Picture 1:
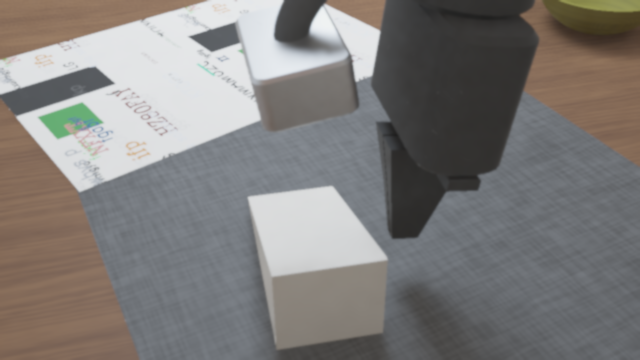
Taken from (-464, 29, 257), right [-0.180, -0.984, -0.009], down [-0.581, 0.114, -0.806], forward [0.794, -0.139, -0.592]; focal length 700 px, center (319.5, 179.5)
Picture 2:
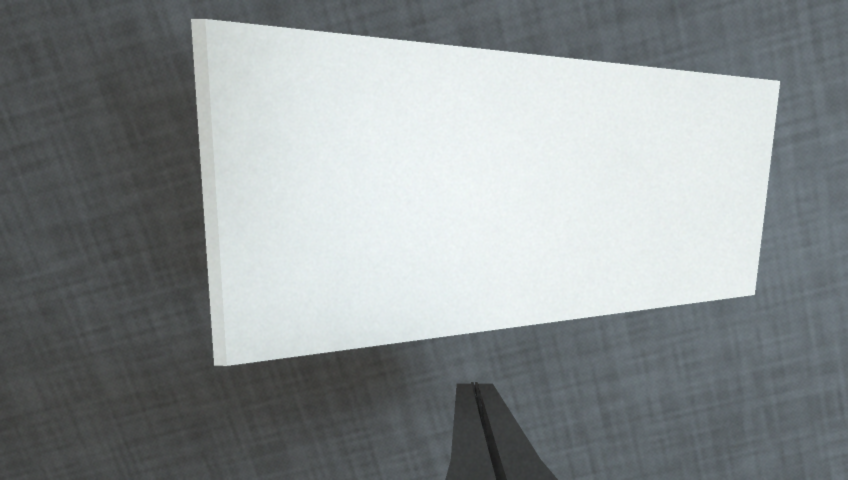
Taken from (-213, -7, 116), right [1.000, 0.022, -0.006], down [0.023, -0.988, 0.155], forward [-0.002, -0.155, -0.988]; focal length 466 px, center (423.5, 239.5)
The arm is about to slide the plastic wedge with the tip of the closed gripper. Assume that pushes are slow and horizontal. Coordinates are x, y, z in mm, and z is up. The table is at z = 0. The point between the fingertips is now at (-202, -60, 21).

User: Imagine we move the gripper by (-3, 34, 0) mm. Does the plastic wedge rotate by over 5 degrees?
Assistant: No.

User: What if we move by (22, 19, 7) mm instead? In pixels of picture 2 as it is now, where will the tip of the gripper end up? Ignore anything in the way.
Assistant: (592, 340)
